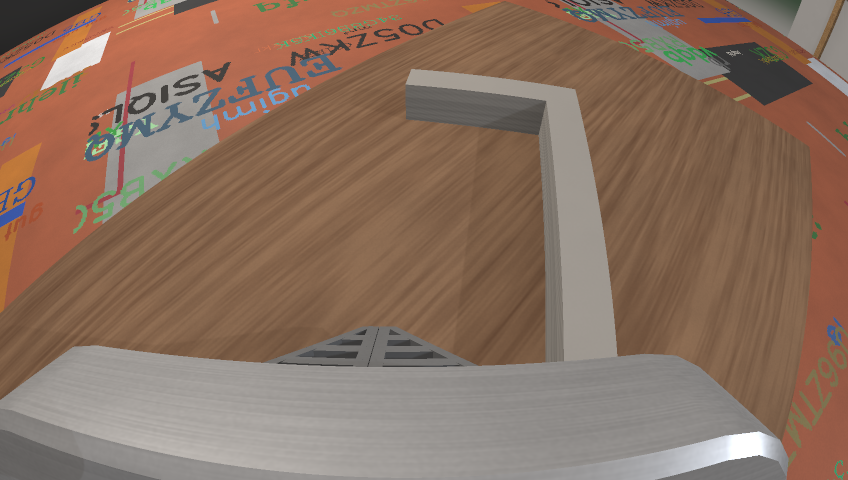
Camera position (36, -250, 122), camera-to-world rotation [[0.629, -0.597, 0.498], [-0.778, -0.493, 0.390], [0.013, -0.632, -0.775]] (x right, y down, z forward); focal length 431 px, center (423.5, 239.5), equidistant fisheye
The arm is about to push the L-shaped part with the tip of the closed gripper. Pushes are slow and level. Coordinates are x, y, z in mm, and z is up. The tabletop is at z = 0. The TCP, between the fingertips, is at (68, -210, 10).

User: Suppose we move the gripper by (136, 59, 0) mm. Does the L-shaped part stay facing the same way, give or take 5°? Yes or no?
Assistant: No

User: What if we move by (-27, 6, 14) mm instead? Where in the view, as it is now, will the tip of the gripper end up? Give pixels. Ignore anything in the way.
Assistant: (284, 387)
